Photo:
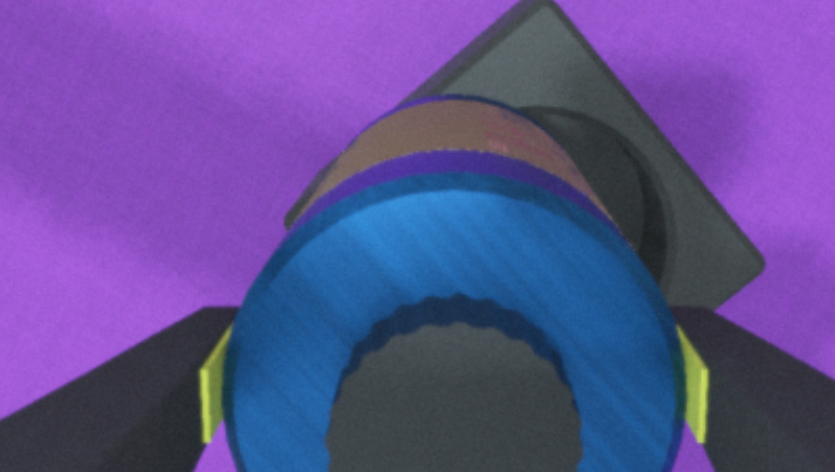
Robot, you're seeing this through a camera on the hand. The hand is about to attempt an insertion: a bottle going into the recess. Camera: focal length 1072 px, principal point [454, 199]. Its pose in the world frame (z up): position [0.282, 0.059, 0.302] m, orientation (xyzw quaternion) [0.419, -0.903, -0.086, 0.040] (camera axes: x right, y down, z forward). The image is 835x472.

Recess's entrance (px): [534, 248]
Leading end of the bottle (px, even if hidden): [454, 226]
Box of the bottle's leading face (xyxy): [330, 102, 578, 344]
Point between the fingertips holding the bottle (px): [454, 333]
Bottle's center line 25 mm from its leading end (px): [454, 252]
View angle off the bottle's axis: 12°
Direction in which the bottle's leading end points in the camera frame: [0.00, -0.19, 0.98]

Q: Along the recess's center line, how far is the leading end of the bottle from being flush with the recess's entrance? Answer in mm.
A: Can't tell exactly when looking along the axis: roughly 0 to 23 mm. A look from the side would help.
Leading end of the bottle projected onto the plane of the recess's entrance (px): [454, 219]
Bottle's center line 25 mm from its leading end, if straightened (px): [454, 252]

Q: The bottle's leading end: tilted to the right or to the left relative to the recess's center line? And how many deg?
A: 0°

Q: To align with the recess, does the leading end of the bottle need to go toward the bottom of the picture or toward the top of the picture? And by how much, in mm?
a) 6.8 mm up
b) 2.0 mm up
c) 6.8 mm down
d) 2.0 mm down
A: c

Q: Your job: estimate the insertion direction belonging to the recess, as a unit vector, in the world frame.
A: [0.00, 0.00, -1.00]

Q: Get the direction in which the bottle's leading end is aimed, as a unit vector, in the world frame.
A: [0.00, 0.00, -1.00]

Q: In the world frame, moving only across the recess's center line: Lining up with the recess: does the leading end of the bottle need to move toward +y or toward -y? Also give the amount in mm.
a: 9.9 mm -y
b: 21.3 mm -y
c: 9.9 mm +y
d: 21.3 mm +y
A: a
